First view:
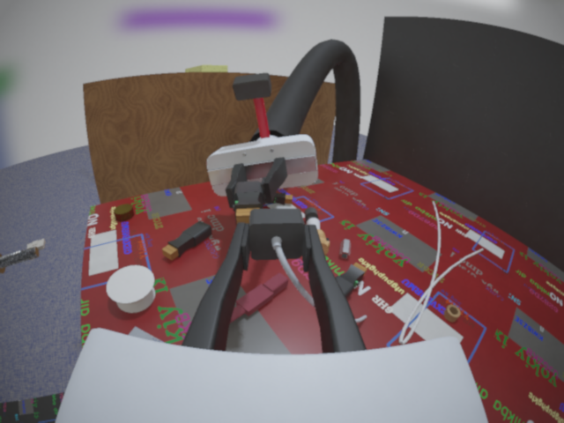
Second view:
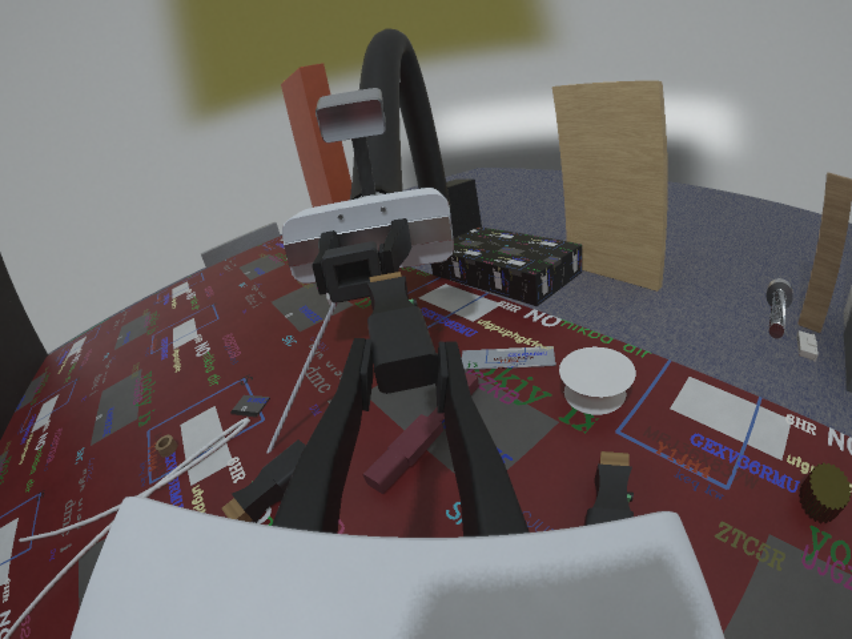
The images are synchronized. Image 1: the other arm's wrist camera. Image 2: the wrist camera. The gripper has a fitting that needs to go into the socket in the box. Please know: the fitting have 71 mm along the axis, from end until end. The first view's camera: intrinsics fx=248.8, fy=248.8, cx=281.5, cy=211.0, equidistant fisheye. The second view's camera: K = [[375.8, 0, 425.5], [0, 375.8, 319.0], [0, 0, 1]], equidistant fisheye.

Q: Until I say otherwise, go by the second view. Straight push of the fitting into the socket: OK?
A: No. Tilt the fitting's back end 4° left and 11° toward the camera, pivoting on its leading end. Move the fitting 17.7 mm left and 1.4 mm toward the camera. Then guide it straight in.
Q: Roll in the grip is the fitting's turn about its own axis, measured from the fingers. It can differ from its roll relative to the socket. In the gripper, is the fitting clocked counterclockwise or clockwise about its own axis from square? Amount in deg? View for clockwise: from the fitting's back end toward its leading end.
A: counterclockwise, 9°
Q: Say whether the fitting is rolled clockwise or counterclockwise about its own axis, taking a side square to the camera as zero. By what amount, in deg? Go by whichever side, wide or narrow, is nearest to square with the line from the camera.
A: clockwise, 3°
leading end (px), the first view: (248, 221)
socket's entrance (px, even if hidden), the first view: (274, 224)
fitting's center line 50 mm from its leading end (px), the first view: (248, 197)
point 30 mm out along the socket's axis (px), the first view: (272, 199)
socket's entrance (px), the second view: (353, 273)
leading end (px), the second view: (386, 281)
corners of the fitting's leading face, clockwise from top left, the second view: (370, 277), (399, 271), (401, 286), (373, 291)
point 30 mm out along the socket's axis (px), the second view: (350, 292)
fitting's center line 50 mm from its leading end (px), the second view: (399, 340)
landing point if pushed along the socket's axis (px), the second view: (385, 275)
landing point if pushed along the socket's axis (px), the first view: (247, 230)
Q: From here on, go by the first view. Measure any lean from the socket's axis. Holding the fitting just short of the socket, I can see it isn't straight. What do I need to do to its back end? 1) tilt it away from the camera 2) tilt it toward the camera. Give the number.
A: 2
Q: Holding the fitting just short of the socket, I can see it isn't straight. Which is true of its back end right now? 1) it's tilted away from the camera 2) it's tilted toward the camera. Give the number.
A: 1
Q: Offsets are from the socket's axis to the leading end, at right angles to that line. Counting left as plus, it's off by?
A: 17.1 mm
